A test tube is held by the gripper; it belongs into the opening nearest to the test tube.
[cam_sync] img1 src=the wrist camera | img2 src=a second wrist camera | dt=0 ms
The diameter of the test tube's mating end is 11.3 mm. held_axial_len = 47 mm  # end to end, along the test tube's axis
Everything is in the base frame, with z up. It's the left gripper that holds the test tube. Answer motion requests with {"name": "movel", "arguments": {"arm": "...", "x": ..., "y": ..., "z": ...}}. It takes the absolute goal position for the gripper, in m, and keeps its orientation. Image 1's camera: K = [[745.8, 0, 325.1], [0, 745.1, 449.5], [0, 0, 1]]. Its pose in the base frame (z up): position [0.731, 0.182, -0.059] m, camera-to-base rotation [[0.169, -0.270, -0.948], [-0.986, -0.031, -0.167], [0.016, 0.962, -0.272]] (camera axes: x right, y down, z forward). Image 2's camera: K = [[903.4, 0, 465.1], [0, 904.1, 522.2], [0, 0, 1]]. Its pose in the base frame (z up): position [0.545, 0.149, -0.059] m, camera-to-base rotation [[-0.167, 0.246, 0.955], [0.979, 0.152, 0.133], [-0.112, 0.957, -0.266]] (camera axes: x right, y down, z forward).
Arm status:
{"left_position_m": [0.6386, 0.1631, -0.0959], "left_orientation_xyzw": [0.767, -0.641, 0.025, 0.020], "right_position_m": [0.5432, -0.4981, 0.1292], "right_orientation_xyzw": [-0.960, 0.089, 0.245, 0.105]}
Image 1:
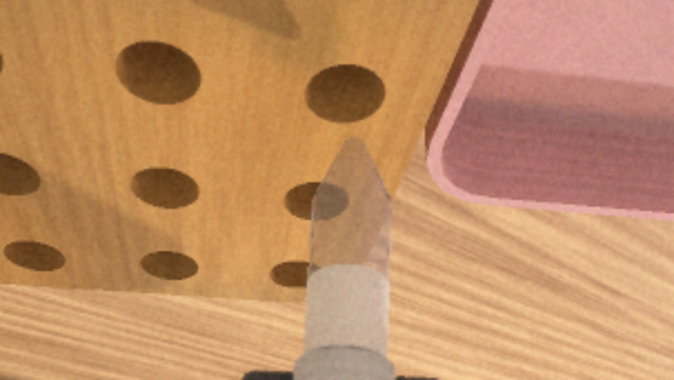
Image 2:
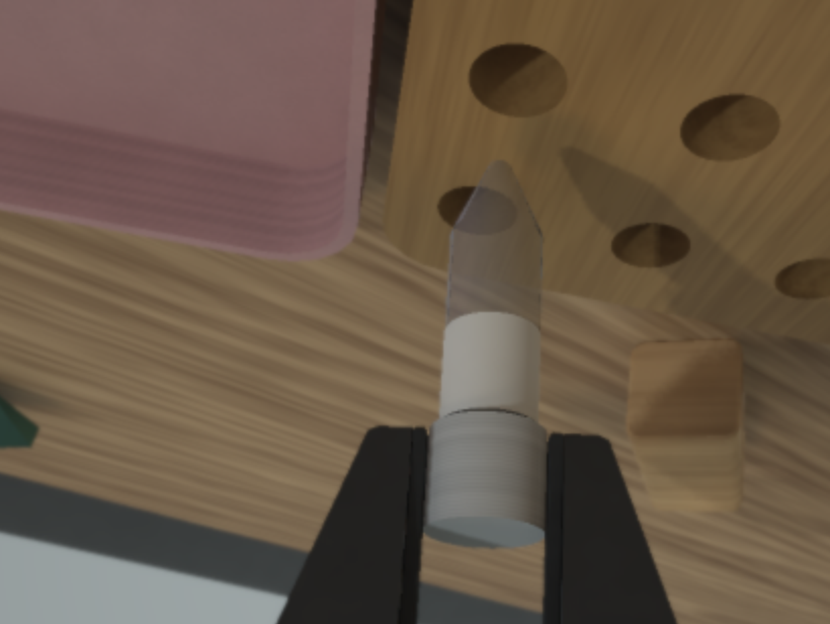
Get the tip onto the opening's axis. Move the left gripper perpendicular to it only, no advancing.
{"name": "movel", "arguments": {"arm": "left", "x": 0.6359, "y": 0.1637, "z": -0.0959}}

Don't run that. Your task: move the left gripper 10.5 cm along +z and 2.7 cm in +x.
{"name": "movel", "arguments": {"arm": "left", "x": 0.6656, "y": 0.1631, "z": 0.0091}}
